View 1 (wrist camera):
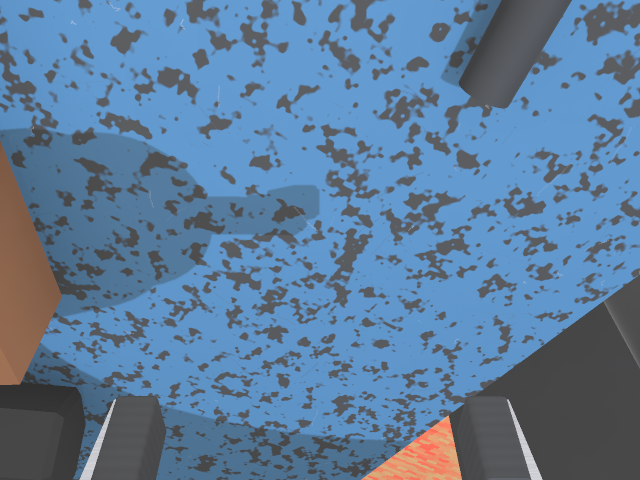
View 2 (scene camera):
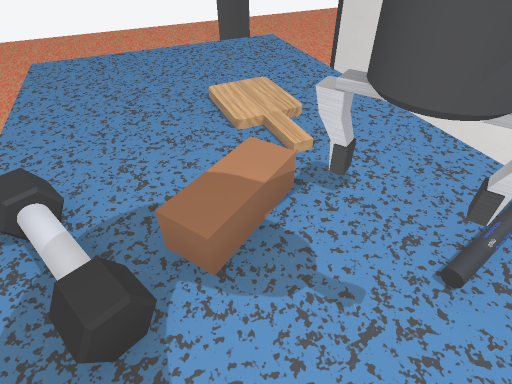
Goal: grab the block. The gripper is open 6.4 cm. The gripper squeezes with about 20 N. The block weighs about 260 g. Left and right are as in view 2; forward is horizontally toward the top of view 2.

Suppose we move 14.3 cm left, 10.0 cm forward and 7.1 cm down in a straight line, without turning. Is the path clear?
No
